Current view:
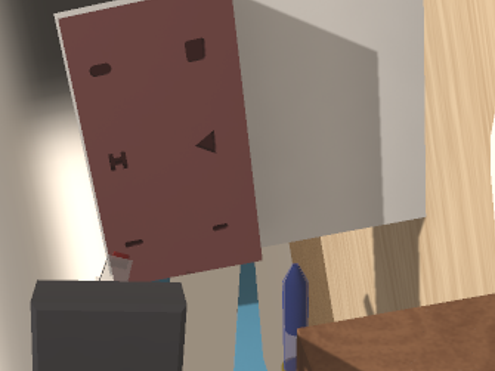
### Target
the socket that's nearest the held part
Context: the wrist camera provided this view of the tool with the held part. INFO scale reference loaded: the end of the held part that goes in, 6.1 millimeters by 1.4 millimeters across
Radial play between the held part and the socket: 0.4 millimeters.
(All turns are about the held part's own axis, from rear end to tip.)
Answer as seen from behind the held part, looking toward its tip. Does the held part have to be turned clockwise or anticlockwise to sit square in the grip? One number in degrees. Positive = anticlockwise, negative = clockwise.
12

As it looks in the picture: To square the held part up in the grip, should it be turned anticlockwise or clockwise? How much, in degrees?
12° anticlockwise
